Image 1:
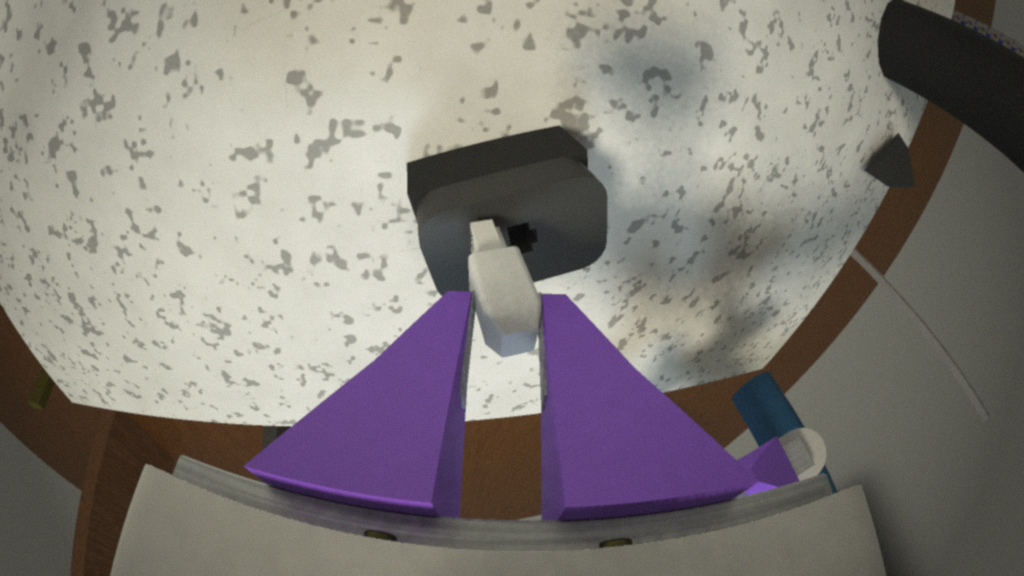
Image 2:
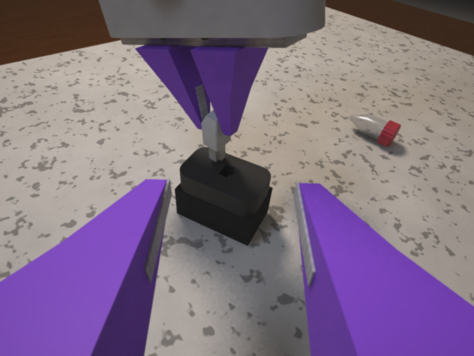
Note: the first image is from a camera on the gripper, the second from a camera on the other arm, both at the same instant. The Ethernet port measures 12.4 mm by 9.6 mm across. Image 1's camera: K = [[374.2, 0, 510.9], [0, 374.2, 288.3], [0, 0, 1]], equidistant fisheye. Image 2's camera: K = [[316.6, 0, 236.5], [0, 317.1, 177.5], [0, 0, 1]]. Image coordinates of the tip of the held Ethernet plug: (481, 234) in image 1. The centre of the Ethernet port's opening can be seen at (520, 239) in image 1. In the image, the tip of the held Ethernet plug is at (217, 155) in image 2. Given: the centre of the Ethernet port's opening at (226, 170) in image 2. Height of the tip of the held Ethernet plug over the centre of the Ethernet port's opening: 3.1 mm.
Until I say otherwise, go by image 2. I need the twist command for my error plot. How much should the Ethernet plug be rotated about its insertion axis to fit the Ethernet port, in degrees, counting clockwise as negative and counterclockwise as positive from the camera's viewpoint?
10°

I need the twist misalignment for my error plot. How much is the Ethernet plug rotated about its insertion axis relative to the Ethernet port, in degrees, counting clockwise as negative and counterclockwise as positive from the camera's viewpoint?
-10°

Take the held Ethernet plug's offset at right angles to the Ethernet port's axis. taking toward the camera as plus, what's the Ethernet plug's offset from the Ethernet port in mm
-13 mm

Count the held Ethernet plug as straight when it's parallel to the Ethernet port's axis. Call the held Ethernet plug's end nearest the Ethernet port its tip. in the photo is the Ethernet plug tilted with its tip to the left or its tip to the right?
right

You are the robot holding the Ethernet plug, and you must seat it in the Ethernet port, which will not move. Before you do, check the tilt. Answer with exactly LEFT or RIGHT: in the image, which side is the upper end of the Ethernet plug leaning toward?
LEFT

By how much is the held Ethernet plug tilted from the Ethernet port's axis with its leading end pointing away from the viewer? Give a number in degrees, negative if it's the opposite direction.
8

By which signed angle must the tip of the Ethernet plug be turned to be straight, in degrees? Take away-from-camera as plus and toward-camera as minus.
-8°
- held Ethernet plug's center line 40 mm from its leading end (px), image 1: (518, 342)
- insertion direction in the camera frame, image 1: [-0.24, -0.66, 0.71]
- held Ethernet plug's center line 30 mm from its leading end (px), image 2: (216, 126)
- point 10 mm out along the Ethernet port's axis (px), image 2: (227, 160)
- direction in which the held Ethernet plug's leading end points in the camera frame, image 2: [-0.02, 0.63, 0.78]
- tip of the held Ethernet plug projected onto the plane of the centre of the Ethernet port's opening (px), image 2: (217, 158)
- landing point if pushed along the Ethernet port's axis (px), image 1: (479, 229)

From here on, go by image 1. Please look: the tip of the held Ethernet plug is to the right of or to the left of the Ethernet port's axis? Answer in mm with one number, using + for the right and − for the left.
-11

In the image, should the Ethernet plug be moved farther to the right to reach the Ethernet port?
Yes

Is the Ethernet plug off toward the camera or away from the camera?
toward the camera

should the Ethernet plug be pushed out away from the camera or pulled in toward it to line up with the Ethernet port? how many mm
pushed out away from the camera, 10 mm
